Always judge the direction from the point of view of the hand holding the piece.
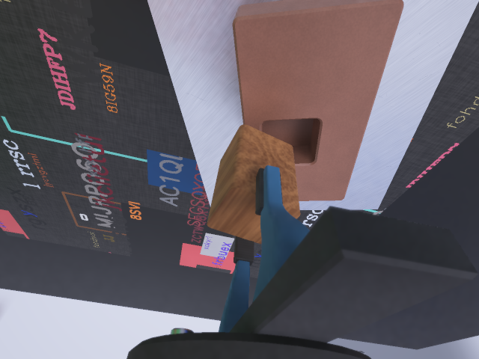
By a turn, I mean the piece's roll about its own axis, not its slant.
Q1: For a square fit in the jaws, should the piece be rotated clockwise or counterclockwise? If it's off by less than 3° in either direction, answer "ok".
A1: counterclockwise
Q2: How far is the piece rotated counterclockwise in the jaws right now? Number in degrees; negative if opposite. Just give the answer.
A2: -12.7
